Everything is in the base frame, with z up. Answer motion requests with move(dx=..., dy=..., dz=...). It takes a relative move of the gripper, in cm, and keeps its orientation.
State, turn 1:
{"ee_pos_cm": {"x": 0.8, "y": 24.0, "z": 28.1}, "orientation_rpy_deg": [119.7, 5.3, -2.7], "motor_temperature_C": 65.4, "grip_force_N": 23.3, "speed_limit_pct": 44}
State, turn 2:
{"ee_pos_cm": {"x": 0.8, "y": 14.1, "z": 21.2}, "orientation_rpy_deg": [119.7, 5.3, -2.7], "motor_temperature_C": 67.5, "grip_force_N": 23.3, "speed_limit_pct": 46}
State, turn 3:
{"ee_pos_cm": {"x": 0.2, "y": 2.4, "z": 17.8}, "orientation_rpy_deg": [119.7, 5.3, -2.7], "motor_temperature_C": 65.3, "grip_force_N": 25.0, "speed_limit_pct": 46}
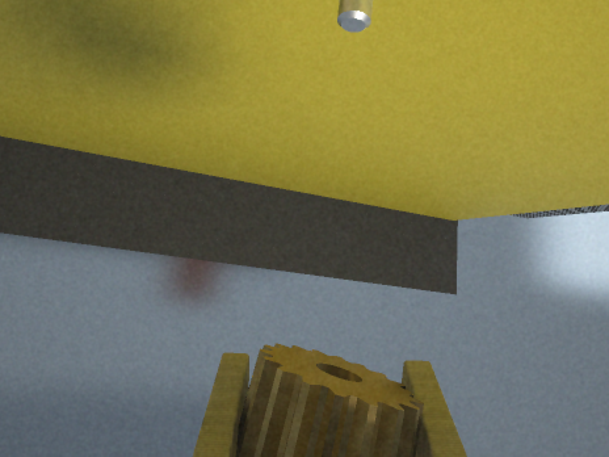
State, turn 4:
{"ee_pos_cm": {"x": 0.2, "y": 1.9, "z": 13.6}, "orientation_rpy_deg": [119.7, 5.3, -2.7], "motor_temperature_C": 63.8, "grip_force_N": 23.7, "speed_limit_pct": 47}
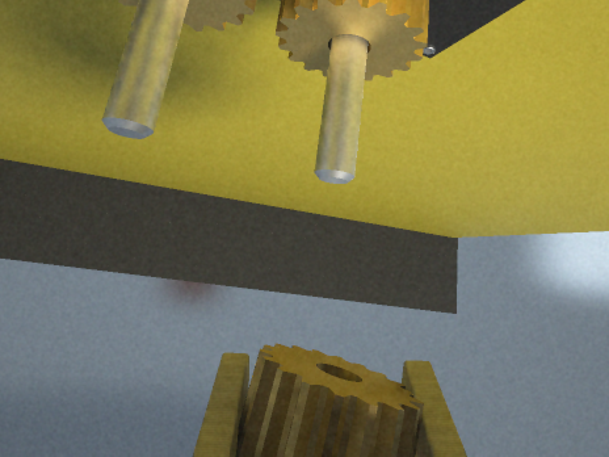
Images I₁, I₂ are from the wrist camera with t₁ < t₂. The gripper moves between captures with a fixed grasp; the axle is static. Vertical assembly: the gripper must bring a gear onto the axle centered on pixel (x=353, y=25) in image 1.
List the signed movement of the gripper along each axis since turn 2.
{"x": -0.6, "y": -12.2, "z": -7.6}
